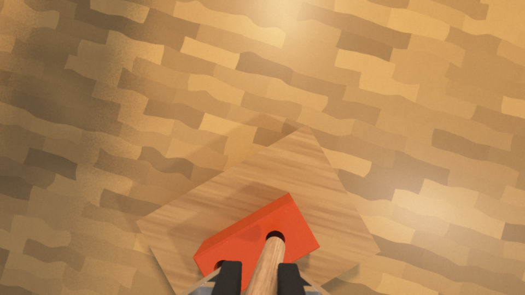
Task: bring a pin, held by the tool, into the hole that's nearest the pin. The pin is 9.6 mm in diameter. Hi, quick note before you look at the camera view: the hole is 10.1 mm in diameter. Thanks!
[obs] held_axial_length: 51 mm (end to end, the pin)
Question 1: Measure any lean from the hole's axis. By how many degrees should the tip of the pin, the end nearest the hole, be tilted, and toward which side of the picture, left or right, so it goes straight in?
10° to the left
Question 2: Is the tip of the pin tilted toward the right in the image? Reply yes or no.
yes
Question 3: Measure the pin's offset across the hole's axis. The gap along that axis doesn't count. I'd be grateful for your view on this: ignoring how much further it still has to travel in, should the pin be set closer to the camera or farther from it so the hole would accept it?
farther
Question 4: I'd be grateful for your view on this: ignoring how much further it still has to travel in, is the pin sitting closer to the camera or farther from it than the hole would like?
closer
